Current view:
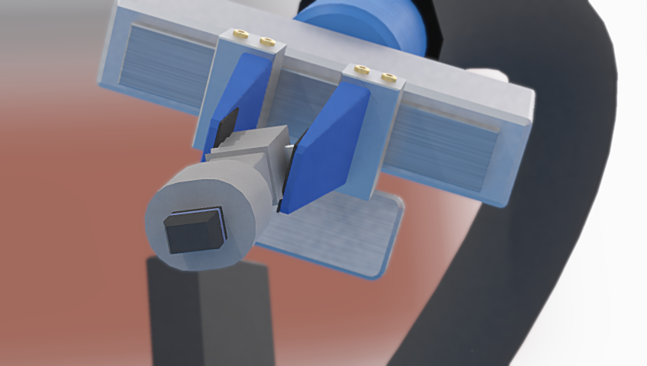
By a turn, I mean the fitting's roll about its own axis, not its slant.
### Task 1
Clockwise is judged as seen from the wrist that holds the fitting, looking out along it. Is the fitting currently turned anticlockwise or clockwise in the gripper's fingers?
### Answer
Clockwise
